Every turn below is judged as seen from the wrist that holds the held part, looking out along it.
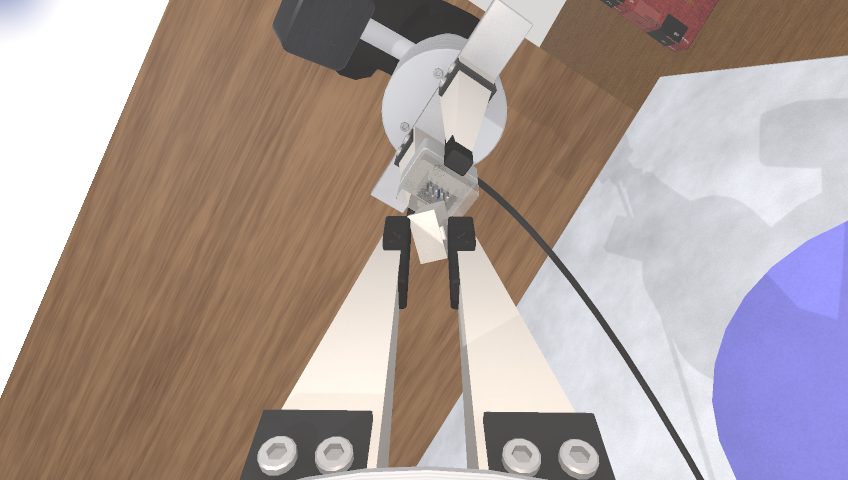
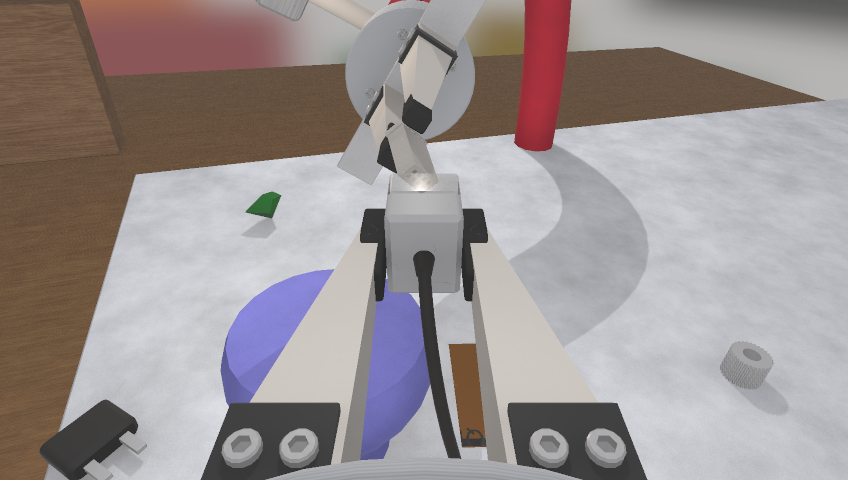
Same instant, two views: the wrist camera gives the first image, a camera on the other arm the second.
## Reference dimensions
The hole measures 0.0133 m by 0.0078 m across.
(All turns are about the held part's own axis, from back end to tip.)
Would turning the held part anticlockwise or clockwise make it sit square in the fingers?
Clockwise
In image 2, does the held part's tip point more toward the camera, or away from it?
Toward
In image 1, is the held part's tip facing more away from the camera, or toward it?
Away
